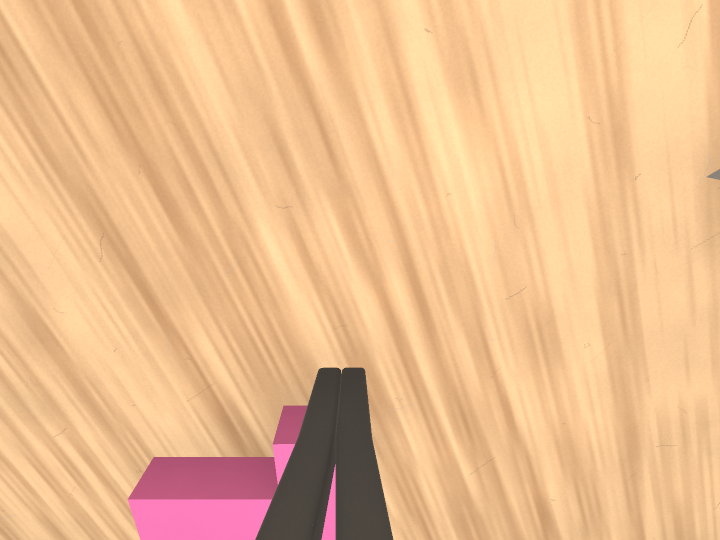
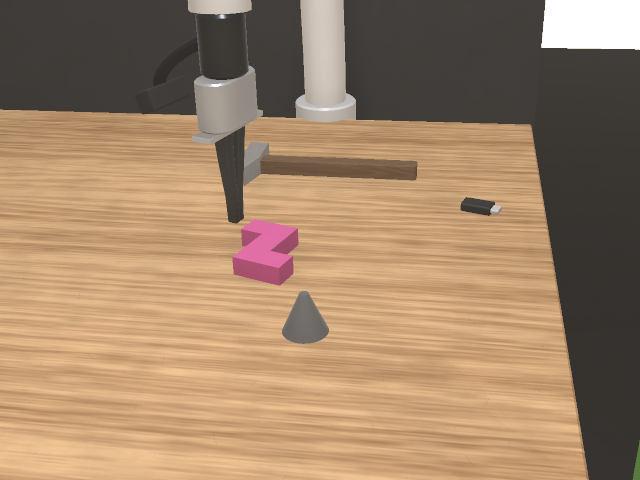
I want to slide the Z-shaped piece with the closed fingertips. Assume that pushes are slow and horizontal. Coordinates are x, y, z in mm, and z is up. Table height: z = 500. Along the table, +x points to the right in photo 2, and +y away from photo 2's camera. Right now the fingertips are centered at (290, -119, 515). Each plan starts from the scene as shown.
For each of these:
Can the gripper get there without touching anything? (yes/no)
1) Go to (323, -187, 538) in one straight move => yes
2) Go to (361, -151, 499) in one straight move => no
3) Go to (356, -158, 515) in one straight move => no
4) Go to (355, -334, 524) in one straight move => no
